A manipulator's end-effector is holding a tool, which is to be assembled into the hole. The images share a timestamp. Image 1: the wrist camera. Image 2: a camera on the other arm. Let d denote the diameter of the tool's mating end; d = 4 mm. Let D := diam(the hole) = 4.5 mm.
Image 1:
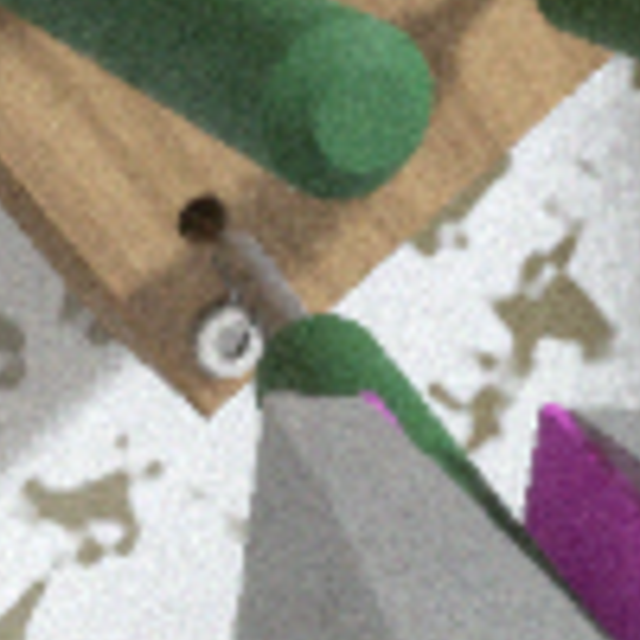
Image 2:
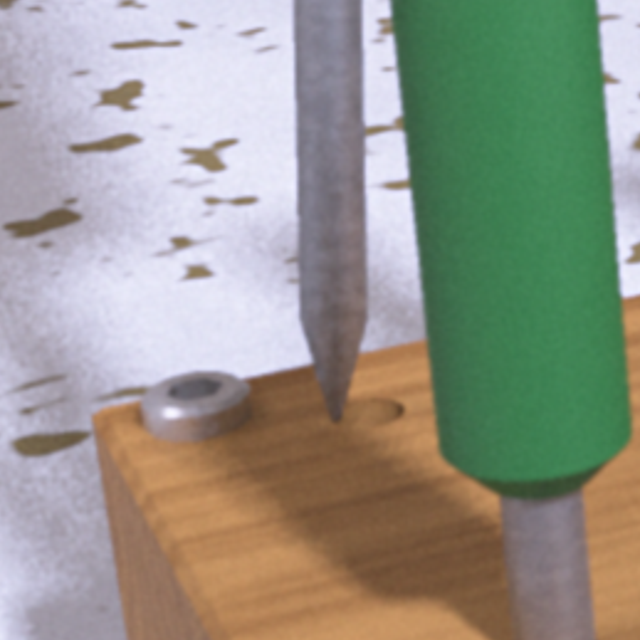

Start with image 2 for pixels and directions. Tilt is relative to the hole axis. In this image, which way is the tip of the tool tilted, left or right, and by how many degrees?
Left, 6 degrees

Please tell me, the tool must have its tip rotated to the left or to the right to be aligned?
To the right.

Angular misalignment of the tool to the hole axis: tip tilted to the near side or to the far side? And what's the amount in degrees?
11 degrees to the near side

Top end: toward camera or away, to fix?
toward

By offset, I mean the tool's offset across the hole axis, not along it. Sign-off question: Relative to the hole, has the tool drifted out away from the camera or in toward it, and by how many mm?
In toward the camera, 0.9 mm

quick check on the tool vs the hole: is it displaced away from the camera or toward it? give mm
toward the camera, 0.9 mm
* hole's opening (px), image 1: [203, 220]
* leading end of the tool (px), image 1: [222, 235]
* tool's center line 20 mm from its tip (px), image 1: [275, 313]
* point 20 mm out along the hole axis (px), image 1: [310, 296]
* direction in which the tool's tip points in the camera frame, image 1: [-0.14, -0.34, 0.93]
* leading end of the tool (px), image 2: [335, 420]
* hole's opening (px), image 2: [367, 413]
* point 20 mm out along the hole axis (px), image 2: [329, 93]
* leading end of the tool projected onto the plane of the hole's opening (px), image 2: [336, 423]
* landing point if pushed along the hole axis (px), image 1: [221, 234]

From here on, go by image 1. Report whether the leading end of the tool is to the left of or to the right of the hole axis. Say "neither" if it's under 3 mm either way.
neither

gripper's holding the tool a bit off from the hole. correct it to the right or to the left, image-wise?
to the left
